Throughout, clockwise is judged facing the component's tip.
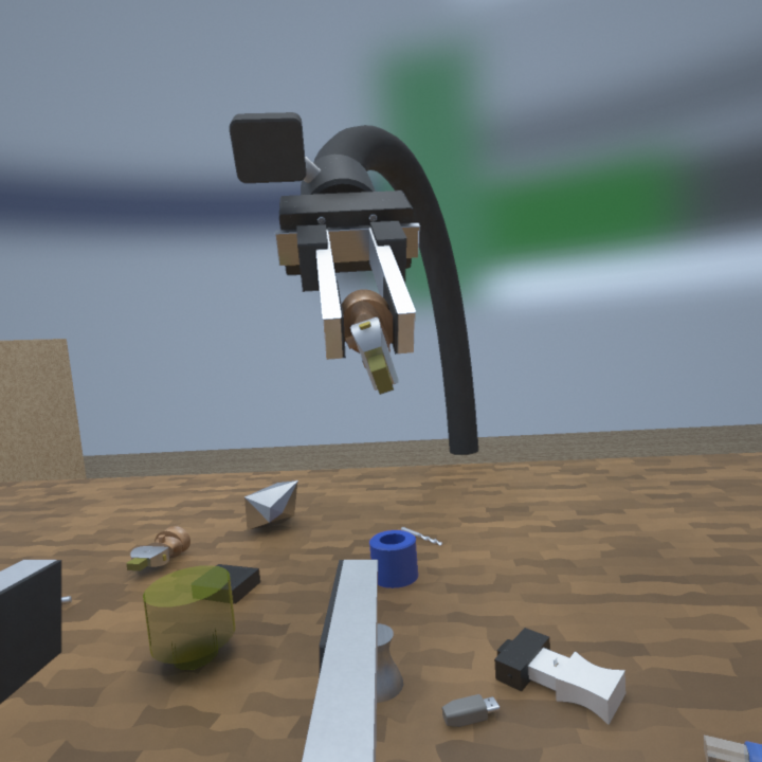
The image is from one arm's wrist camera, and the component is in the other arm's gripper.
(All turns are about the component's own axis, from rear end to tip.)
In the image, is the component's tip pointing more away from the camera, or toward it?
toward

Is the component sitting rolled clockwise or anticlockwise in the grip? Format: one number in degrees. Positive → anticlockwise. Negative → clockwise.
16
